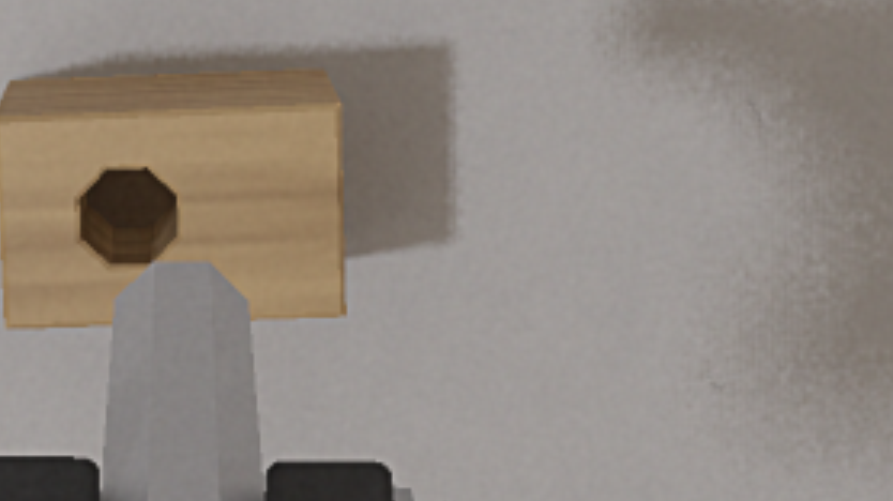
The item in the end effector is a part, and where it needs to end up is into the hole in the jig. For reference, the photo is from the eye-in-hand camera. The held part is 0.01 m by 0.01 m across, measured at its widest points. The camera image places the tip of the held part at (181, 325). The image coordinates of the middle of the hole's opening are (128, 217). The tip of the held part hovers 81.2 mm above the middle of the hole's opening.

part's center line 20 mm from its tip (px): (181, 417)
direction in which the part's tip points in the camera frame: [-0.01, -0.34, 0.94]
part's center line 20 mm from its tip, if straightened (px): (183, 388)
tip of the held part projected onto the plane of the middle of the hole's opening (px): (176, 160)
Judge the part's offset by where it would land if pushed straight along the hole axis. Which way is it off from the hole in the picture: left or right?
Right
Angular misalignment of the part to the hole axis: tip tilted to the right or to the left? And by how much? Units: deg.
0°
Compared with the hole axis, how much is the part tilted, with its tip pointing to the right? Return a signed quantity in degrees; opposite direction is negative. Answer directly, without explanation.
0
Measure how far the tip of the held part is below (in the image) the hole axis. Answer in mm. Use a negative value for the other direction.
-6.0
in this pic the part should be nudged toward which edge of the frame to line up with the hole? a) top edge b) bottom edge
b
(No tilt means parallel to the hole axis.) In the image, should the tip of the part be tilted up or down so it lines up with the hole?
down
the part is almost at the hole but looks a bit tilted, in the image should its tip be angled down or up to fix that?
its tip should be angled down.
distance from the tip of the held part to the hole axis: 7.9 mm
